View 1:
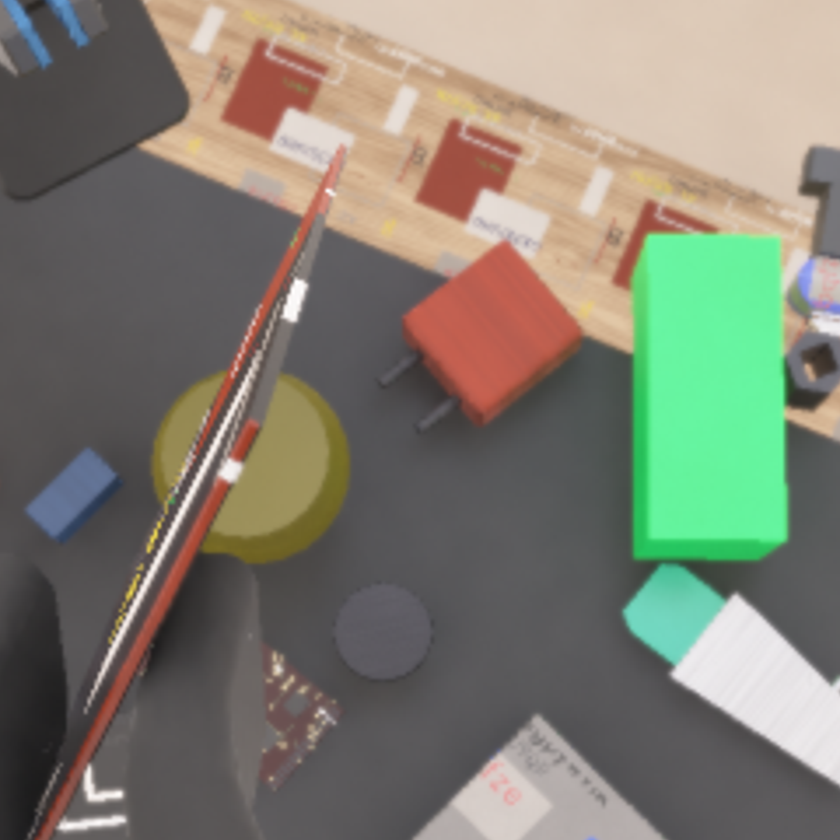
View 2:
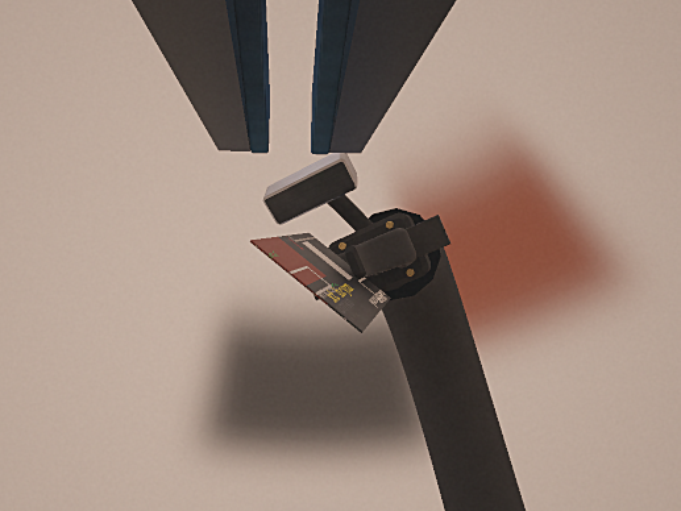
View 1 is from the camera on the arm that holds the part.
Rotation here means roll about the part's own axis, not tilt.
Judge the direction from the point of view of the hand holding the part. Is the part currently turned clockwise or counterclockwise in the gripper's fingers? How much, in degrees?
clockwise, 28°
